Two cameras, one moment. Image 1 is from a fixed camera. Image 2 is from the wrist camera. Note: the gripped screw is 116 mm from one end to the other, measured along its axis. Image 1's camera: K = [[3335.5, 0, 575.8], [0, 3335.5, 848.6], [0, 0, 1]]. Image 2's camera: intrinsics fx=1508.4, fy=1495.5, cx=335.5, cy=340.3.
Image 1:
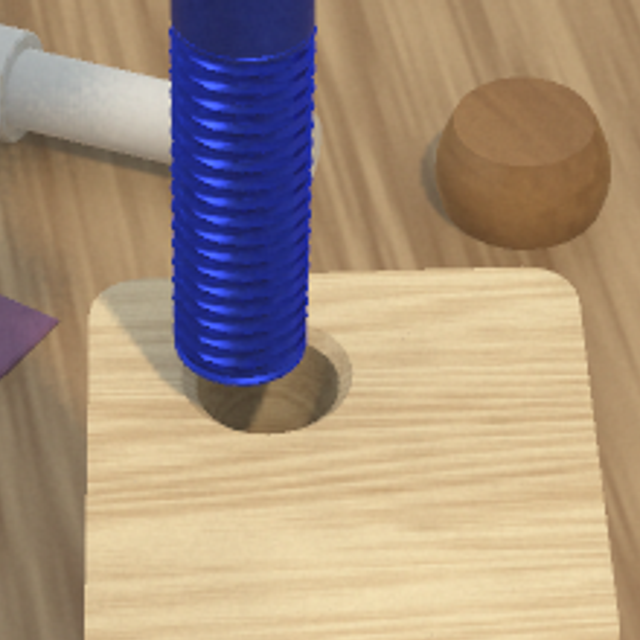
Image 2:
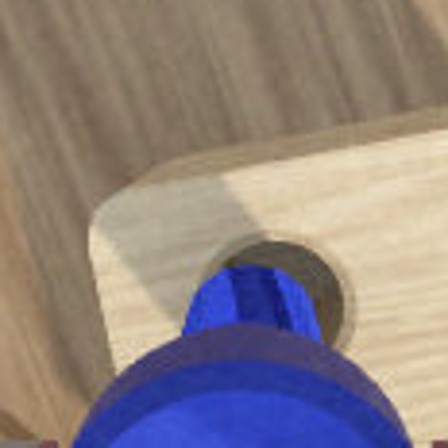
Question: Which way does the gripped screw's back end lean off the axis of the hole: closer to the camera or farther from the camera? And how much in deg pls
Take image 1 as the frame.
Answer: Farther, 1 degree
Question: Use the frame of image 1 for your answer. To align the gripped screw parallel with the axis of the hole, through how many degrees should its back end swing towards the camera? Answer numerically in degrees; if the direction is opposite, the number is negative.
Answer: 1
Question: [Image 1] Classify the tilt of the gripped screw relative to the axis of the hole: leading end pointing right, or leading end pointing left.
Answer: Left
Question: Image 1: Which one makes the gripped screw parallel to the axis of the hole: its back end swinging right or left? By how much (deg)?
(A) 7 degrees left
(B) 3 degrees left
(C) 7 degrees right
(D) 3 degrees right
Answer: B
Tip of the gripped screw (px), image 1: (240, 345)
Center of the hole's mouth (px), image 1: (267, 375)
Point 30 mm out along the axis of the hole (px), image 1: (258, 216)
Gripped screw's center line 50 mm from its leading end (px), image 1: (242, 63)
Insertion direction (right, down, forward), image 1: [-0.03, 0.64, 0.77]
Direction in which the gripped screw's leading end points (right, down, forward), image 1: [-0.08, 0.65, 0.76]
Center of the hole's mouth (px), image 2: (275, 310)
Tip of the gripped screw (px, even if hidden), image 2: (250, 327)
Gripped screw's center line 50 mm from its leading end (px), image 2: (248, 392)
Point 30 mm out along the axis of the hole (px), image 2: (266, 347)
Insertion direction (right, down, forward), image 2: [0.00, -0.19, 0.98]
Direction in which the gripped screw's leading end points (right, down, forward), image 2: [-0.05, -0.17, 0.98]
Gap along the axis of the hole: 6.7 mm
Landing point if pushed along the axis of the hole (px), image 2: (253, 319)
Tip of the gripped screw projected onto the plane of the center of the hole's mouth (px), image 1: (242, 379)
